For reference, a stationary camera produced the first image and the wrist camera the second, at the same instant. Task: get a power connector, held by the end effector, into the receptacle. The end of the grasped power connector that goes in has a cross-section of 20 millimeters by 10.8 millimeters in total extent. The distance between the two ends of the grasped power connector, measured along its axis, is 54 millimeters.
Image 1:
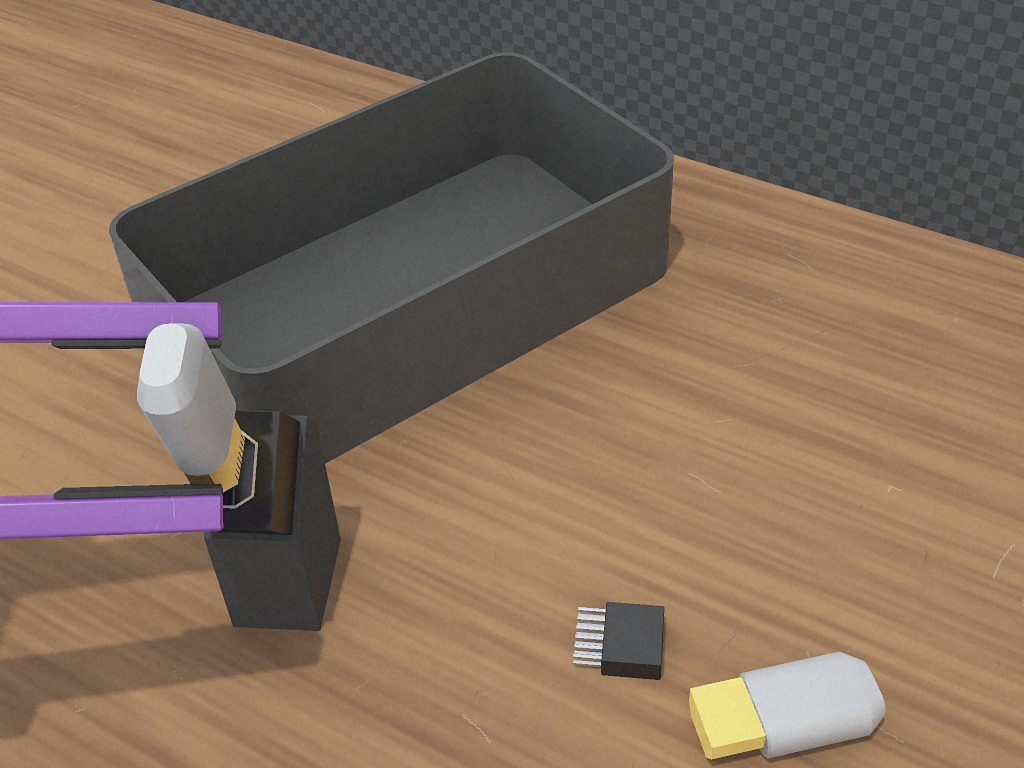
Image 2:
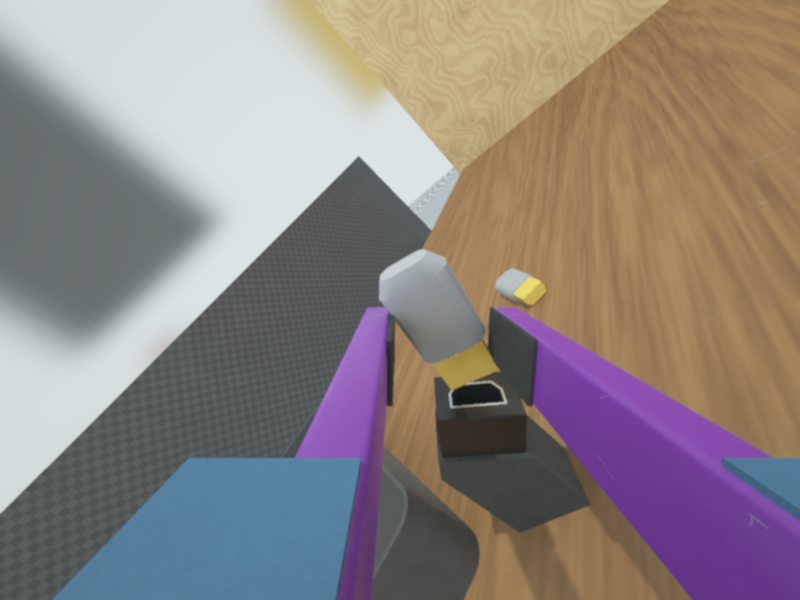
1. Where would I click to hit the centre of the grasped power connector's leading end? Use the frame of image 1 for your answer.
(222, 461)
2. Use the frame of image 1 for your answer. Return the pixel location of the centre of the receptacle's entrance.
(233, 469)
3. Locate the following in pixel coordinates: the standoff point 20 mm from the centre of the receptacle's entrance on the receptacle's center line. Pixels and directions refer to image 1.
(211, 461)
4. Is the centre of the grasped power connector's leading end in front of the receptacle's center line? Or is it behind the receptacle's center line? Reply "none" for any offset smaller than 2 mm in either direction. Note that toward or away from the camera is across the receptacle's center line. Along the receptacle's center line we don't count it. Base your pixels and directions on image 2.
none
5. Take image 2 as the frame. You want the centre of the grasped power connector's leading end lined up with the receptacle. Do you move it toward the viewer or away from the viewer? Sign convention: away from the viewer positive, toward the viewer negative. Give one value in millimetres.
0
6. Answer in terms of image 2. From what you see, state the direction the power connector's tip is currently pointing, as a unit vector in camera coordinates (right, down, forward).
[0.52, 0.75, 0.41]
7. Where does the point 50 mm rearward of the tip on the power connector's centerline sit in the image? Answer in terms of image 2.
(408, 273)
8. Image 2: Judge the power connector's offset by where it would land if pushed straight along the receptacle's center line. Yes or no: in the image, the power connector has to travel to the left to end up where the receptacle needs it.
No
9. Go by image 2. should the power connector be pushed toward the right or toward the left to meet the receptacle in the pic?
toward the right
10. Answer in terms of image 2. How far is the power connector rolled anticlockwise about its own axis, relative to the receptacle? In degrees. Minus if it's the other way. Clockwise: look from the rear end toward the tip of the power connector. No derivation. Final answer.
2
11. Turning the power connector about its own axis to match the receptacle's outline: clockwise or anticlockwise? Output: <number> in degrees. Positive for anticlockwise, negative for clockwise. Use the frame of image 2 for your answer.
-2
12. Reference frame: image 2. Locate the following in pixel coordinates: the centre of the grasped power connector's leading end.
(472, 371)
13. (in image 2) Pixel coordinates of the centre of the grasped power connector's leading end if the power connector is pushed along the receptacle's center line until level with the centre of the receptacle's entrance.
(473, 393)
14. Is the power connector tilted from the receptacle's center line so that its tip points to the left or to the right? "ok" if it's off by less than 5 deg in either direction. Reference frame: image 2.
Right
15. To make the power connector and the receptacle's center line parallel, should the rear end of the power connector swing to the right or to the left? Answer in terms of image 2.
Right
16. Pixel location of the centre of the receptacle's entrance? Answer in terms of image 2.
(475, 393)
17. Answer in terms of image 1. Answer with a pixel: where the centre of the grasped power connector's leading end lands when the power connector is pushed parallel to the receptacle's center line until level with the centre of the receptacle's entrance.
(235, 466)
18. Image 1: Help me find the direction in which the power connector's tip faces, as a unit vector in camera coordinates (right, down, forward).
[0.07, 0.53, 0.85]
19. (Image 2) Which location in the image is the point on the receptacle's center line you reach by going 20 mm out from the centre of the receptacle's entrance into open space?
(473, 356)
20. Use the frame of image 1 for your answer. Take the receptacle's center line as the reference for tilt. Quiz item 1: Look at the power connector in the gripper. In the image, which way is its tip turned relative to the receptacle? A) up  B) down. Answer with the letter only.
B
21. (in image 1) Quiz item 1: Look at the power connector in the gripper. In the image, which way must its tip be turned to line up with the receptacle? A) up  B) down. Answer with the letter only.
A
